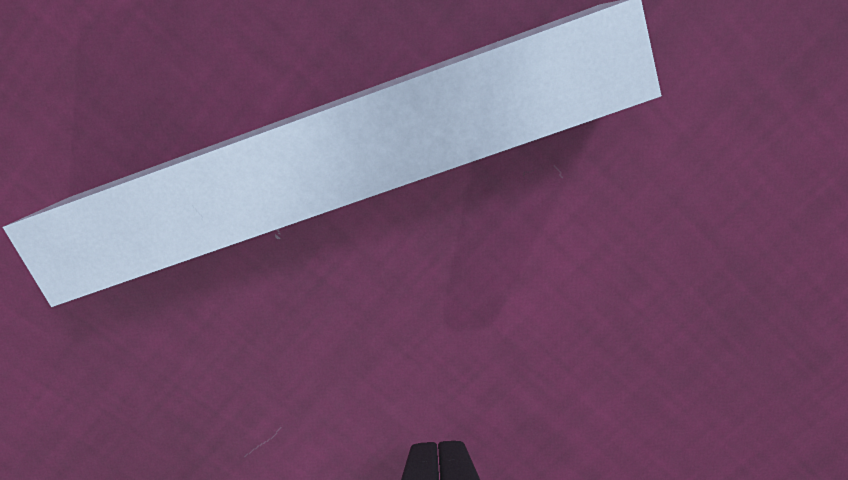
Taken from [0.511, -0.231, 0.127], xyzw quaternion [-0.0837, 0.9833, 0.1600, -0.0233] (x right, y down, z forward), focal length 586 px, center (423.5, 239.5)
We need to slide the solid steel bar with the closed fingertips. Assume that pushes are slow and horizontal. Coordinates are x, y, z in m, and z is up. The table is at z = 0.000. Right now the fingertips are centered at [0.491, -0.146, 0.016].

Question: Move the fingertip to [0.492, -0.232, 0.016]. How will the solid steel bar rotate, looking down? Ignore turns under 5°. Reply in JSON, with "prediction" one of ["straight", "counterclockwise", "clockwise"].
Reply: {"prediction": "counterclockwise"}
